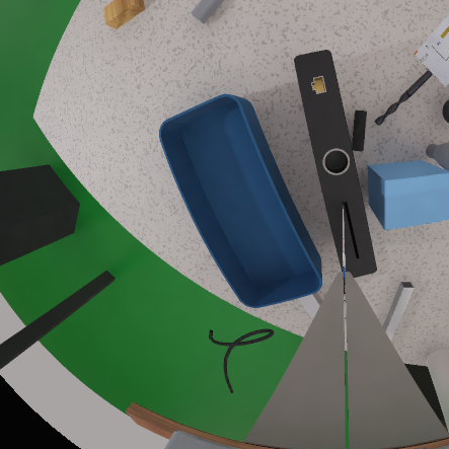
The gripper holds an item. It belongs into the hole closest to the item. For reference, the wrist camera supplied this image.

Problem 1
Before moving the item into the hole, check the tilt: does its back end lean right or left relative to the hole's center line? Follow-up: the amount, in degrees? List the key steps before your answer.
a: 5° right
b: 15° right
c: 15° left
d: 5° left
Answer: Tip at (343, 230)
50 mm back along its center line: (344, 260)
If it were straight, that would be at (351, 259)
The difference has a component of 7.1 px left
At about 1.53 px/mm, that's 7.1 / 1.53 = 4.6 mm
Its back end leans asin(4.6 / 50) = 5° that way, so its tip points right
=> d
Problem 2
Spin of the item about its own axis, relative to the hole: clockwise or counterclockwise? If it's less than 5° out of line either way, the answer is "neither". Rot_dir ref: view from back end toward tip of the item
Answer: Clockwise
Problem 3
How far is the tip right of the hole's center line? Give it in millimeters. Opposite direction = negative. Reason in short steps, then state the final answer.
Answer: Tip at (343, 230), hole at (351, 231)
Gap along the axis ≈ 0.4 mm
Pushed straight in, it lands at (343, 230)
Its miss has a component of 7.6 px left
Scale that way ≈ 1.21 px/mm
Offset = 7.6 / 1.21 = 6.3 mm
=> -6.3
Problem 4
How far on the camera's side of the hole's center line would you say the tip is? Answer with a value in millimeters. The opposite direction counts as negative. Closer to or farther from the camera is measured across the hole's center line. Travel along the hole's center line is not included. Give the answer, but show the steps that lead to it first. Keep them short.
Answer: Tip at (343, 230), hole at (351, 231)
Gap along the axis ≈ 0.4 mm
Pushed straight in, it lands at (343, 230)
Its miss has a component of 3.3 px toward the camera
Scale that way ≈ 1.05 px/mm
Offset = 3.3 / 1.05 = 3.1 mm
=> +3.1
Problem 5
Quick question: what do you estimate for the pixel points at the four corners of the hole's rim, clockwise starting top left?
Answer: (343, 202), (346, 201), (359, 258), (356, 258)
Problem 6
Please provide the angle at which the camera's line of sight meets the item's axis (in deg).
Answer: 25
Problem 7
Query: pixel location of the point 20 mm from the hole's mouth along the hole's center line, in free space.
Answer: (355, 241)
